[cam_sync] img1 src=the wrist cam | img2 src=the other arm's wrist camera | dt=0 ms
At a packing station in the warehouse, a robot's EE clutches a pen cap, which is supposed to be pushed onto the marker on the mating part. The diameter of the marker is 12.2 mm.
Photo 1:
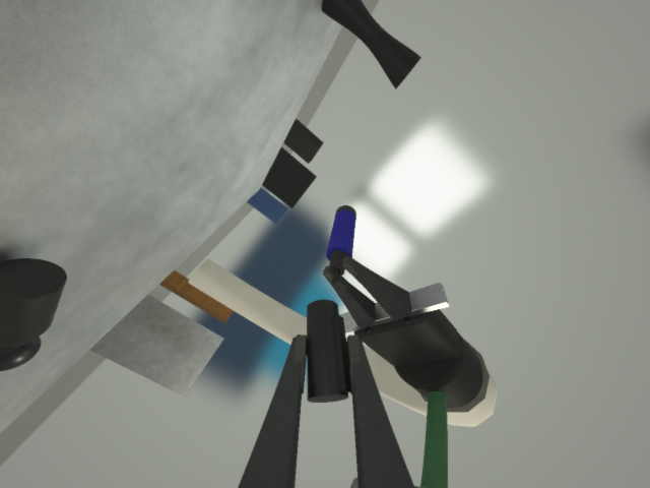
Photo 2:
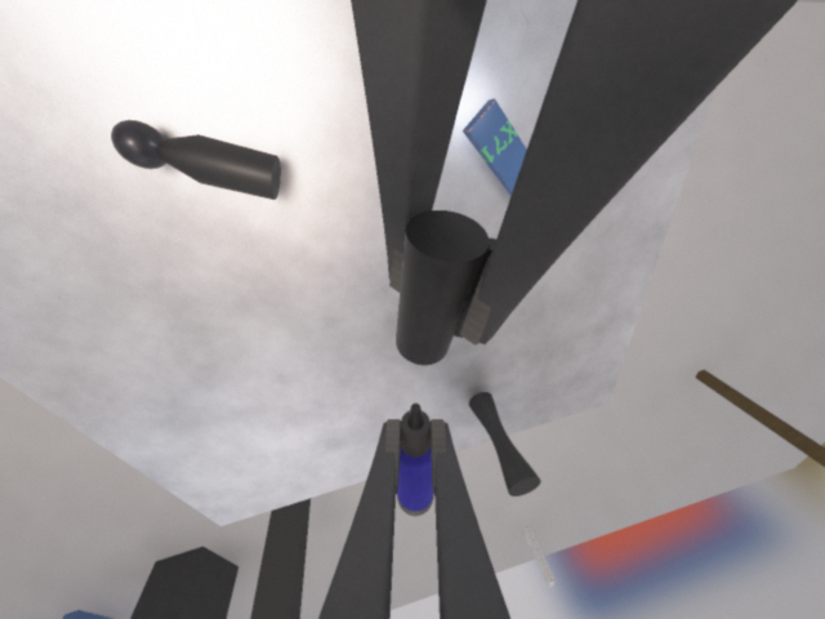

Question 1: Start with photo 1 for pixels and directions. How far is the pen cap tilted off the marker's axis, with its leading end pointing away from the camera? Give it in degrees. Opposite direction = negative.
-5
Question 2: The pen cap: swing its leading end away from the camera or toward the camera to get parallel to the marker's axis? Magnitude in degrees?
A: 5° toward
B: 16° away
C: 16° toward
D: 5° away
D
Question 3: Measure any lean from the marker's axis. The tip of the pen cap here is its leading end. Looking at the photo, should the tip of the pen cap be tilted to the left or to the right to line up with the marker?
To the right.
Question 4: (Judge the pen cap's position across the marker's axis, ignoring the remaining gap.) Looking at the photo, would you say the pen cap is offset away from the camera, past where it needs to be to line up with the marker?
No
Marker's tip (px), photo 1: (334, 282)
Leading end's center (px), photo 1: (322, 307)
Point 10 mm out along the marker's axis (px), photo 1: (332, 294)
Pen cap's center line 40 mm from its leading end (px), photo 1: (327, 395)
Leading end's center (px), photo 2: (422, 341)
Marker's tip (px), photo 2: (415, 407)
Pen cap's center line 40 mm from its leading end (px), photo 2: (446, 238)
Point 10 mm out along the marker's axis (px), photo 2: (415, 390)
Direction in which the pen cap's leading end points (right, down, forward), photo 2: [-0.10, 0.62, 0.78]
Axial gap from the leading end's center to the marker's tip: 24 mm
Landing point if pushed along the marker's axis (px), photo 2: (421, 388)
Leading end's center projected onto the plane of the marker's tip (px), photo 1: (329, 273)
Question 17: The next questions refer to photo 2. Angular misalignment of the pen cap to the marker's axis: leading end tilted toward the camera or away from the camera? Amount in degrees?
Away, 13°
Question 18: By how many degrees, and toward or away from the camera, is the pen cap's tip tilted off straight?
13 degrees, away from the camera.
